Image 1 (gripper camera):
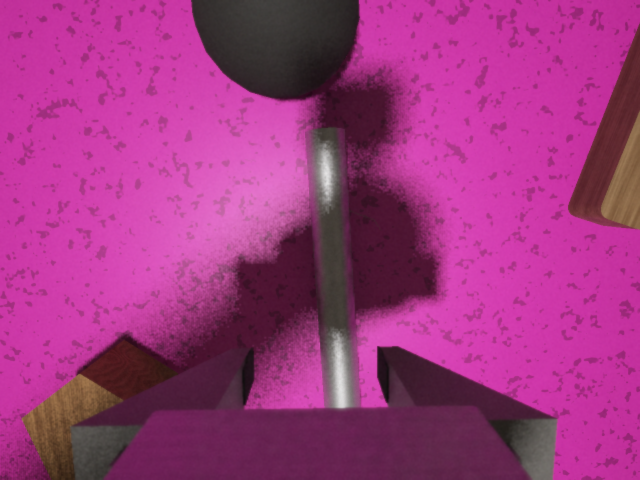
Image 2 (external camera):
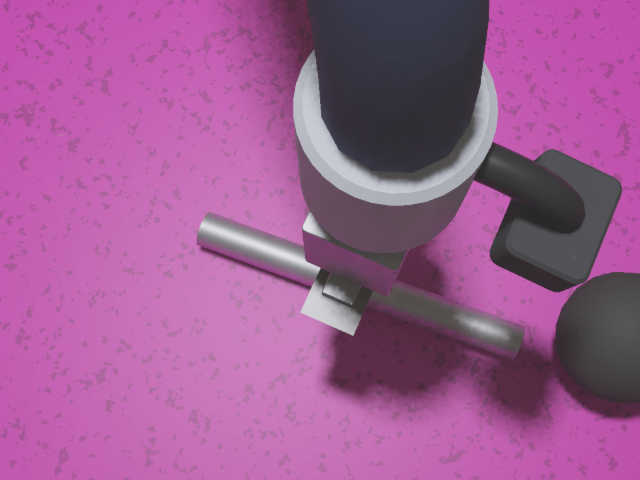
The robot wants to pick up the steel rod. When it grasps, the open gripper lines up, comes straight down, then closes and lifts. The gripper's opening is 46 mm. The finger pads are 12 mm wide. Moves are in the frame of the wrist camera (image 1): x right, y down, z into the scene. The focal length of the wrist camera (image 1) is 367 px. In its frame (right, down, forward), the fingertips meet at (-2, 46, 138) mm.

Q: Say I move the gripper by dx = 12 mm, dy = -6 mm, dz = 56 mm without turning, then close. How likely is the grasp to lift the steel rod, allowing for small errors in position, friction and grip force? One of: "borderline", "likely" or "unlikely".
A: borderline
